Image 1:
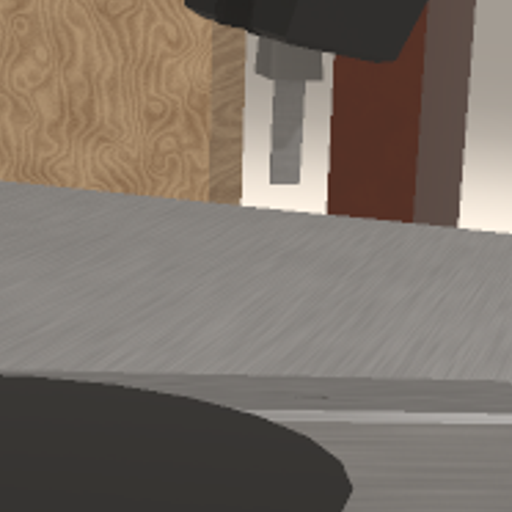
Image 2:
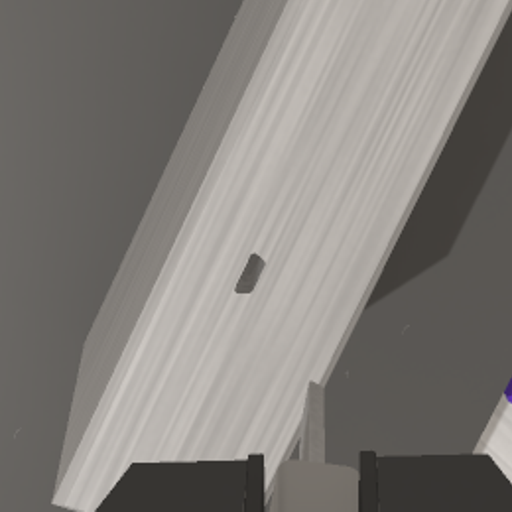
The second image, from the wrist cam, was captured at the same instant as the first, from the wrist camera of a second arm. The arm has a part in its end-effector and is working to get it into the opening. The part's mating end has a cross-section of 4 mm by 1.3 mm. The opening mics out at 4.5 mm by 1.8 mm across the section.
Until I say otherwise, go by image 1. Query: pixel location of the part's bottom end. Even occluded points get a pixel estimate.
x=283, y=183
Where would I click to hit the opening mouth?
x=311, y=396
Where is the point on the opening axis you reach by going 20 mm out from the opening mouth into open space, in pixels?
x=318, y=237
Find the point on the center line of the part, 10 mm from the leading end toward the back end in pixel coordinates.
x=287, y=98
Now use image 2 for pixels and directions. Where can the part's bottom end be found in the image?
x=312, y=404
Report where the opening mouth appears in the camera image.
x=250, y=275
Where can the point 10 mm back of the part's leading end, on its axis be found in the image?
x=312, y=486
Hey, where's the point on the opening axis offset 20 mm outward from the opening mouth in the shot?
x=257, y=395
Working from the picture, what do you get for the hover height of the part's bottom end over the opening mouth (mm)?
26 mm
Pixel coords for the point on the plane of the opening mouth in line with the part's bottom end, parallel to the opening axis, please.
x=292, y=246
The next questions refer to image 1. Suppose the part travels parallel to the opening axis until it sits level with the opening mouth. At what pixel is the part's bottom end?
x=274, y=391
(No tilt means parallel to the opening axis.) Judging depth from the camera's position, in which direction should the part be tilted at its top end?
Away from the camera's position
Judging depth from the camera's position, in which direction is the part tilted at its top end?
Toward the camera's position
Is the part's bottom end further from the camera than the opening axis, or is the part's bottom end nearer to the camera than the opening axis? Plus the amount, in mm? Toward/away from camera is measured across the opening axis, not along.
Further, 2 mm
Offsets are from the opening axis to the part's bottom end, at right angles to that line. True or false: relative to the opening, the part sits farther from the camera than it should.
True
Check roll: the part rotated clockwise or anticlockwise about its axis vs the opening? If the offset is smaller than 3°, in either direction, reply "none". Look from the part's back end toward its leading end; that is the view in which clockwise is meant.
Anticlockwise
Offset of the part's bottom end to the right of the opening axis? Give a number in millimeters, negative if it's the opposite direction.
-5
